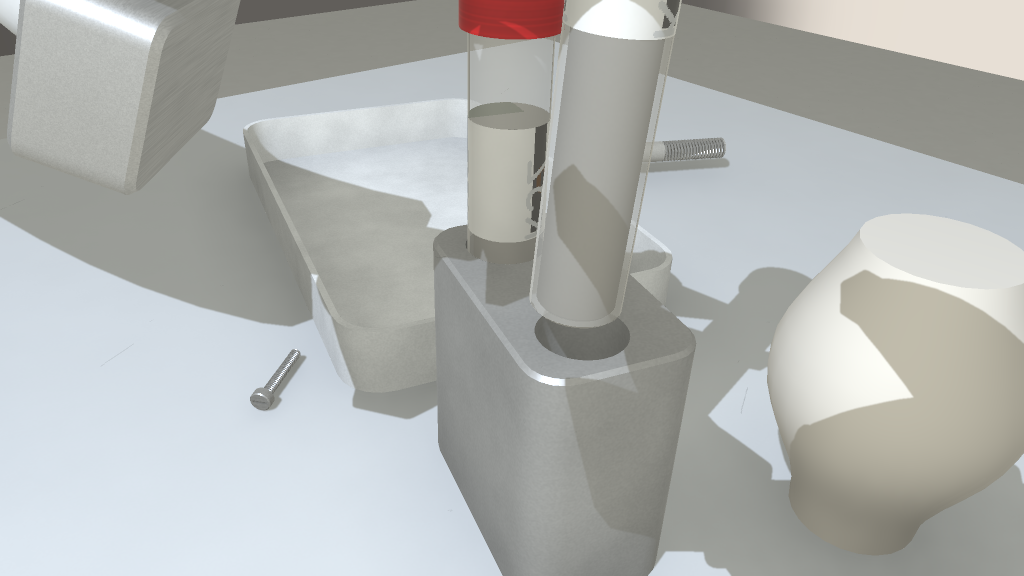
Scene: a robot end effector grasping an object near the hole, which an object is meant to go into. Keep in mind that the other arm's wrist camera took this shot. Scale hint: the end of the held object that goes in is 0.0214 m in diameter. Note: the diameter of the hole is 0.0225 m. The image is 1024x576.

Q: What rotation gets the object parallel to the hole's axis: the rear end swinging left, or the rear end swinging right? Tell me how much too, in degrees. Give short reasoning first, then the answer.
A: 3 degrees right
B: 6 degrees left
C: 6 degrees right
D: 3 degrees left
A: Tip at [574, 305]
50 mm back along its center line: [608, 90]
If it were straight, that would be at [593, 90]
The difference has a component of 15.4 px right
At about 5.1 px/mm, that's 15.4 / 5.1 = 3.0 mm
Its rear end leans asin(3.0 / 50) = 3° that way, so its tip points left
Answer: D
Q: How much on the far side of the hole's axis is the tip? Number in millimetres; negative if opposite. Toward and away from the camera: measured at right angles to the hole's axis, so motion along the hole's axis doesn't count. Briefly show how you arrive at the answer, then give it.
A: Tip at [574, 305], hole at [582, 332]
Gap along the axis ≈ 7.7 mm
Pushed straight in, it lands at [572, 332]
Its miss has a component of 1.6 px closer to the camera
Scale that way ≈ 2.38 px/mm
Offset = 1.6 / 2.38 = 0.7 mm
Answer: -0.7
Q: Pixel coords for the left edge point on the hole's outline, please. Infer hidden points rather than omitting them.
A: [534, 327]
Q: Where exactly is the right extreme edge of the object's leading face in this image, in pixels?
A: [616, 311]
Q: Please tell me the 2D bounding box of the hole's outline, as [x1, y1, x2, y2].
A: [534, 306, 629, 360]
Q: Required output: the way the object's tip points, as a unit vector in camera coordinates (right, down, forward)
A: [-0.09, 0.85, 0.51]
